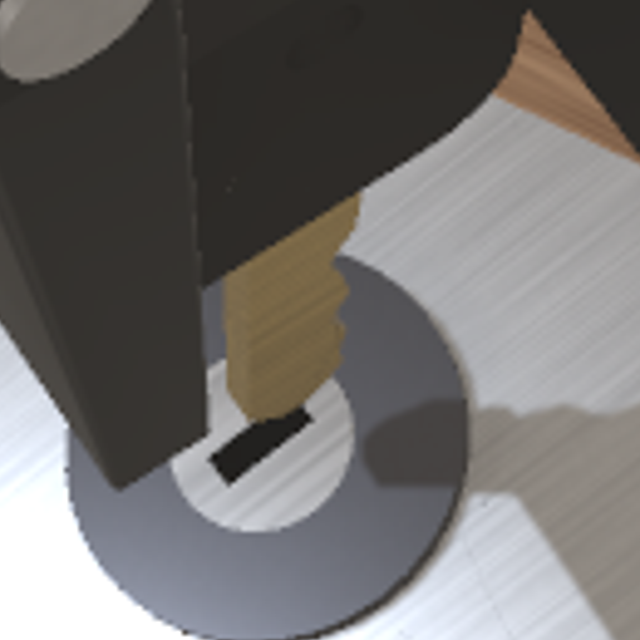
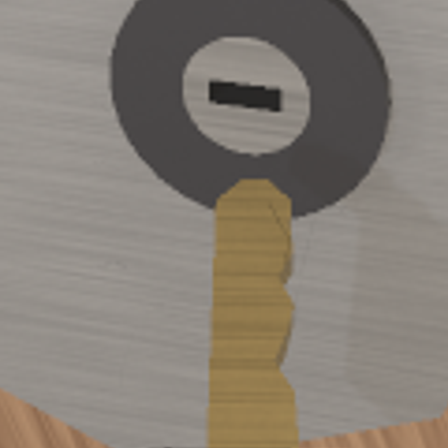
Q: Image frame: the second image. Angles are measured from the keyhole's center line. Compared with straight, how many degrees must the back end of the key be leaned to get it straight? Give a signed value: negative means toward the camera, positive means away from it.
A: -3°

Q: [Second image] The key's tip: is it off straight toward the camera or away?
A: Toward, by 3°.

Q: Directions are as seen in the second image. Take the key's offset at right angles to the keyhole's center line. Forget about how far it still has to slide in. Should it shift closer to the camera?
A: Yes

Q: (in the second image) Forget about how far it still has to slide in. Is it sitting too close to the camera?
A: No

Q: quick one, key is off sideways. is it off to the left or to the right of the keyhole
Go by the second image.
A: to the right

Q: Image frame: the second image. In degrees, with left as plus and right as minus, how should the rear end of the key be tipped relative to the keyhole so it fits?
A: +14°

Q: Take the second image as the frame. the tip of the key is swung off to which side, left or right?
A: left

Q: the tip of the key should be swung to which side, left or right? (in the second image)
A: right
